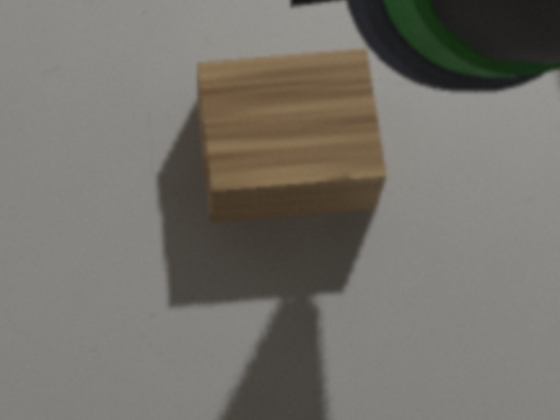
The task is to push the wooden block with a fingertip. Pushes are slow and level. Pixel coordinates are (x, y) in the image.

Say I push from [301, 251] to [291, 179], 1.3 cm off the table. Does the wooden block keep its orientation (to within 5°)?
Yes.
